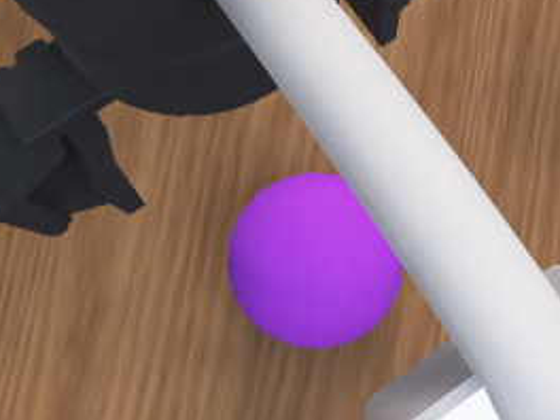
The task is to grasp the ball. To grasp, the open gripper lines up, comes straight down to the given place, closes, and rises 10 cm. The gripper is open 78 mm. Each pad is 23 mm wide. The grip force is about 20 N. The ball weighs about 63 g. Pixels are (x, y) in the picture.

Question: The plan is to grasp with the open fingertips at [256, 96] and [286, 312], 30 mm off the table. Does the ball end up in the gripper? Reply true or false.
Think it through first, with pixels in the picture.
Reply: Way in: a finger hits the ball at [310, 291].
Answer: false
